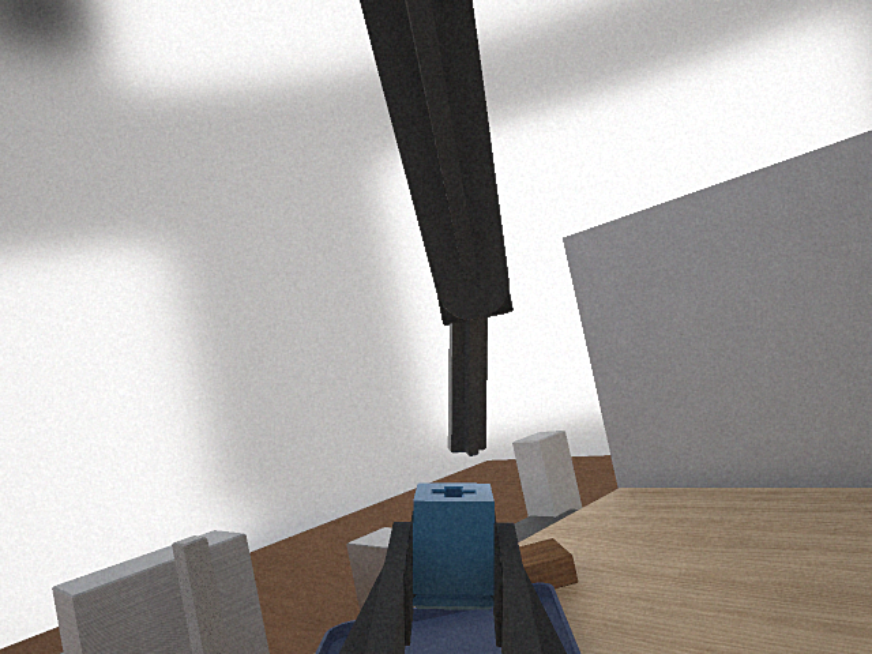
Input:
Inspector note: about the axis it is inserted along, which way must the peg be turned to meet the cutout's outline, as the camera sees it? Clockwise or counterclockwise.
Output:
clockwise

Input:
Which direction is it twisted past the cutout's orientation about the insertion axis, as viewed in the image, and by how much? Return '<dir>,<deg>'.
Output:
counterclockwise,18

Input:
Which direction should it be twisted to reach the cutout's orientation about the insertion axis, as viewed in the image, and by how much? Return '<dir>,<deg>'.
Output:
clockwise,18

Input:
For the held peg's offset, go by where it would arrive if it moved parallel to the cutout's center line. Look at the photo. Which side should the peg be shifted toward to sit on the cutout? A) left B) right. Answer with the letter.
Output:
A

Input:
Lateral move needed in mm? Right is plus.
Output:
-3.0 mm

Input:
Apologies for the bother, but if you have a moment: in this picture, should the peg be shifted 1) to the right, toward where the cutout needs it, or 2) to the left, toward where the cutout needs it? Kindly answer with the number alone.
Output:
2

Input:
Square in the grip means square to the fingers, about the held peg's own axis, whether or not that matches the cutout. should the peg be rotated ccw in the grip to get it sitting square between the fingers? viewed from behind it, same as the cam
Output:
no

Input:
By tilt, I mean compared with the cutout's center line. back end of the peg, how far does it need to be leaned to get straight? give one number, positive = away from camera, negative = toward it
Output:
+9°

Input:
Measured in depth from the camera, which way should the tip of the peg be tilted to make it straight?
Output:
Toward the camera
